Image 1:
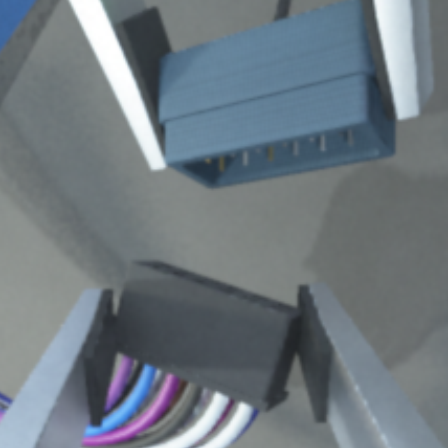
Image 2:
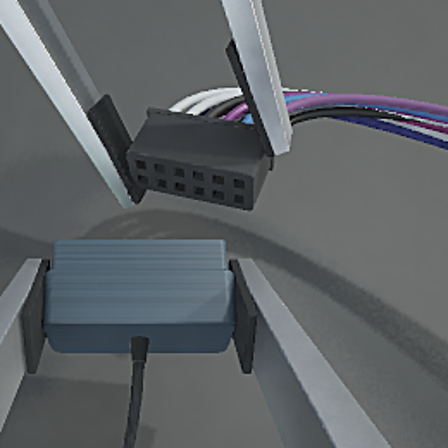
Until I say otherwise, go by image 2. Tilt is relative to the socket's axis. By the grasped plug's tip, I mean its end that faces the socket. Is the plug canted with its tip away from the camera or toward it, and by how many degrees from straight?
Tip toward the camera, 10°
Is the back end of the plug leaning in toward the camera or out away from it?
away
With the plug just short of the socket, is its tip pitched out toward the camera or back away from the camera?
Out toward the camera
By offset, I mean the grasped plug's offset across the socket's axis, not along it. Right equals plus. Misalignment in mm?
14.5 mm
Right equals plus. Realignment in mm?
-14.5 mm
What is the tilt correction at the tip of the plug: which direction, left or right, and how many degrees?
Right, 22°
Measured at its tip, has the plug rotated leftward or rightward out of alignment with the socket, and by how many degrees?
Leftward, 22°
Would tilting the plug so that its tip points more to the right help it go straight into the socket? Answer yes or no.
yes
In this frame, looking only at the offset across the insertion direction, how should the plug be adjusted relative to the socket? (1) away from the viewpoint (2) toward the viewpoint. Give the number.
2
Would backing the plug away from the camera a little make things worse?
Yes
